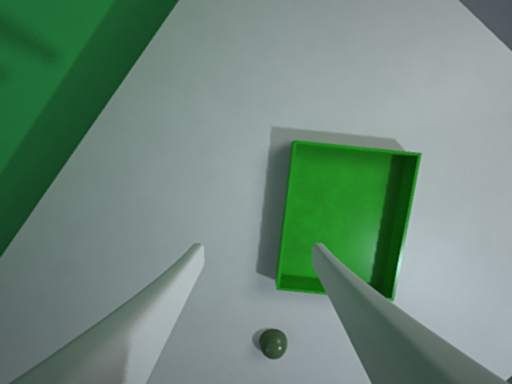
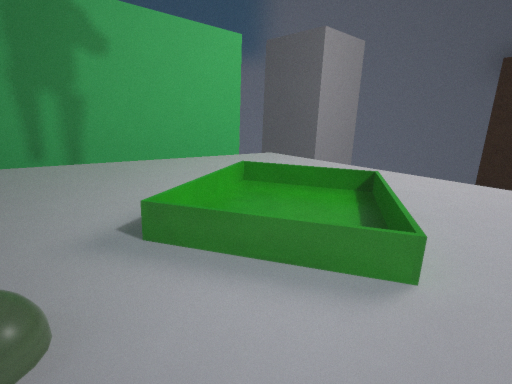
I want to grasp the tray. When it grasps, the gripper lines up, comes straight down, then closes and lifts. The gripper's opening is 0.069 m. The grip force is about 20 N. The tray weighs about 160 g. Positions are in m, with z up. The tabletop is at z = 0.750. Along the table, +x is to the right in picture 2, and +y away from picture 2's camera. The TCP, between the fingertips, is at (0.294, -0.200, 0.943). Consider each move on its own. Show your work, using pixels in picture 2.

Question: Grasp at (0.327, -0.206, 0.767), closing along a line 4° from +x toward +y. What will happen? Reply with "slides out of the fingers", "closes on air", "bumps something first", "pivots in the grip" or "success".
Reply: Open fingertips: (176, 180) and (242, 181)
Their height above the table: 0.017 m
Way in: clear.
The fingers overlap it by 0.011 m from their tips.
They meet a corner or a slope.
That's too steep for friction to hold.
Answer: slides out of the fingers

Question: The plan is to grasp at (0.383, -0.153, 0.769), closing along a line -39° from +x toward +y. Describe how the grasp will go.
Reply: Open fingertips: (241, 168) and (286, 176)
Their height above the table: 0.019 m
Way in: a finger hits the tray at (244, 161).
Answer: A finger hits the tray on the way in.

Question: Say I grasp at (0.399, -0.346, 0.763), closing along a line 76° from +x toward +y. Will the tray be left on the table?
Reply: Open fingertips: (287, 268) and (301, 222)
Their height above the table: 0.013 m
Way in: clear.
The fingers overlap it by 0.015 m from their tips.
Width at the pads: 0.003 m
Once gripped, the pads press on it head-on.
Weight: about 160 g
Center of mass: (291, 203), 0.105 m horizontally from the middle of where it's gripped
The pads can hold that.
Answer: No.
